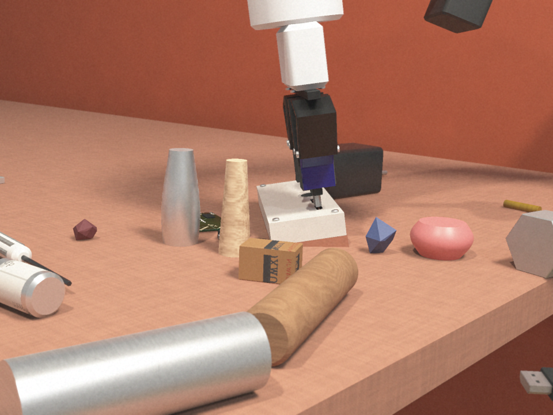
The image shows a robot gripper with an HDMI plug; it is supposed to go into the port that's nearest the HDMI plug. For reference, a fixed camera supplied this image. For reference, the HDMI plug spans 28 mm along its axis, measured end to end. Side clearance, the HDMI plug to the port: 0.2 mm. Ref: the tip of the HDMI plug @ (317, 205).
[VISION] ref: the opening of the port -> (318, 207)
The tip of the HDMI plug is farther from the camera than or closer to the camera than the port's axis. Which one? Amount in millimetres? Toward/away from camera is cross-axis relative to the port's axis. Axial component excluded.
Hard to tell from this view: somewhere between 6.0 mm closer and 8.0 mm farther. I'd look again from closer, or from another side.

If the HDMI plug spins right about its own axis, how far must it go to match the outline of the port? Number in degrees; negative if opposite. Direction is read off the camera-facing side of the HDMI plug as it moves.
0.0

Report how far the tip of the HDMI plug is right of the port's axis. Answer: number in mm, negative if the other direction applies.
-0.4
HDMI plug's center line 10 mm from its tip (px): (316, 191)
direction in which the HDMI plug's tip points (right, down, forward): [0.12, 0.97, 0.22]
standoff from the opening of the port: 1.0 mm
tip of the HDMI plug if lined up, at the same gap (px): (318, 206)
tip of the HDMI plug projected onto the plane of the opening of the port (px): (317, 206)
